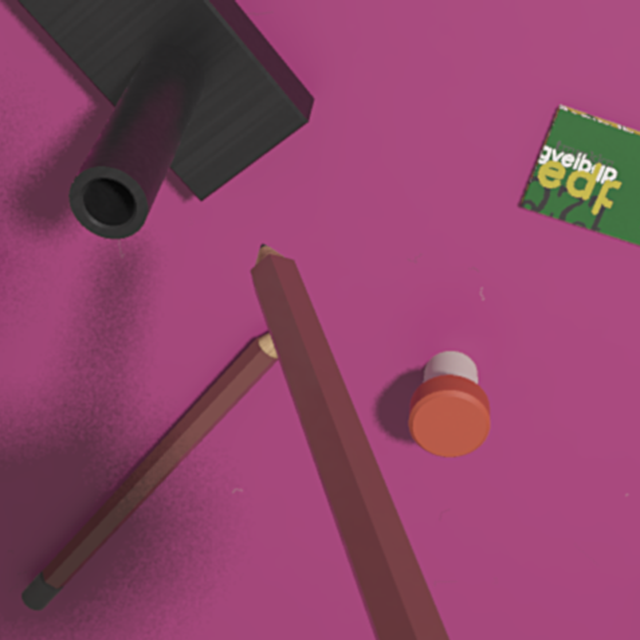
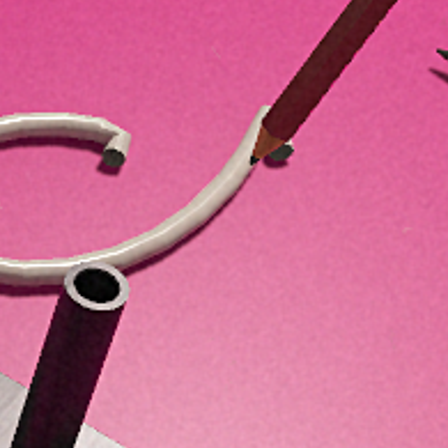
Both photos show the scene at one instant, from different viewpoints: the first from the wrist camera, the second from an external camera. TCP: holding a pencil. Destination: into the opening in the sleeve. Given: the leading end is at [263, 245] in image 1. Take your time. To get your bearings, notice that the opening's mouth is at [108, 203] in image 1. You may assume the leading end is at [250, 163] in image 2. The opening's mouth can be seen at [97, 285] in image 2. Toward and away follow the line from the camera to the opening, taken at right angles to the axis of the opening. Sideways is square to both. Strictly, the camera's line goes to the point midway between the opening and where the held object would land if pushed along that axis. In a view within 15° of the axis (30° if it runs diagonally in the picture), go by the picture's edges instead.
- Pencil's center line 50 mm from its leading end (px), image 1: [334, 433]
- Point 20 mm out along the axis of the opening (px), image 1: [79, 260]
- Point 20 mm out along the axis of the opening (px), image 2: [119, 217]
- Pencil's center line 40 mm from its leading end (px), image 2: [366, 10]
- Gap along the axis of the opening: 23.8 mm
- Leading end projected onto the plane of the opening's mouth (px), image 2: [218, 244]
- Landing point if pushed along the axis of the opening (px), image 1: [281, 178]

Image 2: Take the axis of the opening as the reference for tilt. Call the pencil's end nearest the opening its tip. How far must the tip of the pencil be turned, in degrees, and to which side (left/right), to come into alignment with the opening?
14 degrees, right

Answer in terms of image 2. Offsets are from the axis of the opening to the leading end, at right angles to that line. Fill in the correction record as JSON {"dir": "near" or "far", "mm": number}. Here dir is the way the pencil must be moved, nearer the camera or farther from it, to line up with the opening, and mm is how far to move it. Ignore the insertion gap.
{"dir": "near", "mm": 21.9}

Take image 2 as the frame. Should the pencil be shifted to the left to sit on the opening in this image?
Yes

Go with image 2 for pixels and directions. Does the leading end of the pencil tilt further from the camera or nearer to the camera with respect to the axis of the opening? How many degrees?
Nearer, 10°

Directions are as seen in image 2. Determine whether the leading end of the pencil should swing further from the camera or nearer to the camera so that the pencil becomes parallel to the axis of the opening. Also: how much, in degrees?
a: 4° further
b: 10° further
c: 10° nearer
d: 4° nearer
b

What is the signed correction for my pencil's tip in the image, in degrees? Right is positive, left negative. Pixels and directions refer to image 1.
15°

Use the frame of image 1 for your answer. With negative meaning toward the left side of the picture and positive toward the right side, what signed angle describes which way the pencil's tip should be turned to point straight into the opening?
+15°
